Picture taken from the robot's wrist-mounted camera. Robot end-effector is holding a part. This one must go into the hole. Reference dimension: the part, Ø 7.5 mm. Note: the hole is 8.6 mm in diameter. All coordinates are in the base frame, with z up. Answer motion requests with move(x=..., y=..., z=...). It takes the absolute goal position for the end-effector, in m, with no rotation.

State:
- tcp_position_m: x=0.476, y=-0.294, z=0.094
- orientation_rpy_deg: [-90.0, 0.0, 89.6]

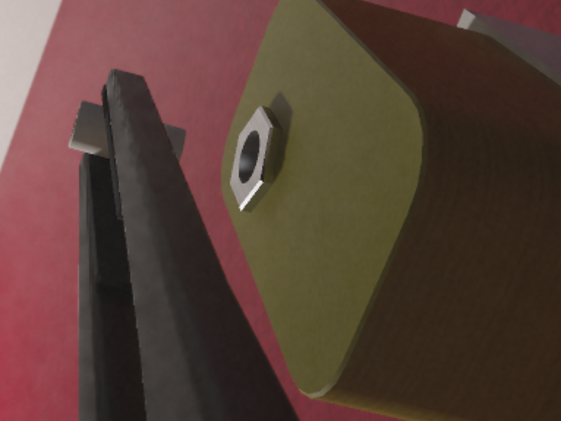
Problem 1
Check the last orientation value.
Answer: [-90.0, 0.0, 89.6]
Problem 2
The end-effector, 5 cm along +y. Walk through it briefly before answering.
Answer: Now at x=0.476, y=-0.294, z=0.094
Move by x=0.000, y=0.050, z=0.000
x: 0.476 + 0.000 = 0.476
y: -0.294 + 0.050 = -0.244
z: 0.094 + 0.000 = 0.094
Final answer: move(x=0.476, y=-0.244, z=0.094)
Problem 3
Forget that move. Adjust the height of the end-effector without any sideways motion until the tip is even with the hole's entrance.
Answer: move(x=0.476, y=-0.294, z=0.082)
